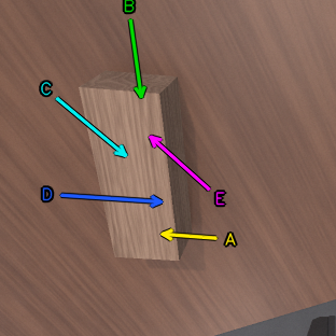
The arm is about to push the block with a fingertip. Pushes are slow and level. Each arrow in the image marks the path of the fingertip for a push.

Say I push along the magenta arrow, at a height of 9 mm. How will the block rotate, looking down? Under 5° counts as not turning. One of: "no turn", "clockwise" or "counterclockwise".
counterclockwise
